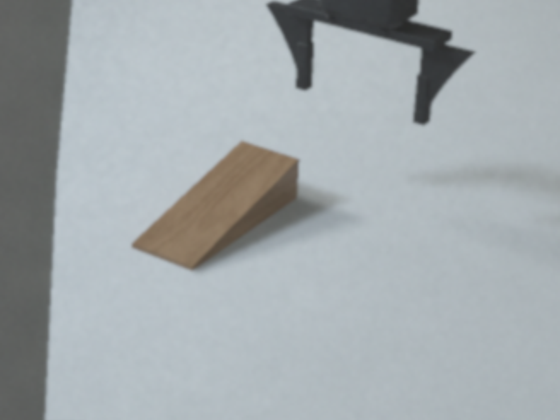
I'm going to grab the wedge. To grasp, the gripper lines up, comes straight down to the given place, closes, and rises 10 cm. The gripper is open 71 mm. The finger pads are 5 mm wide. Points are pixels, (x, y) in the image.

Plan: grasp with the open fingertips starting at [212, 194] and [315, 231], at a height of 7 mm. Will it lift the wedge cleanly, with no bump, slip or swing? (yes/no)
no
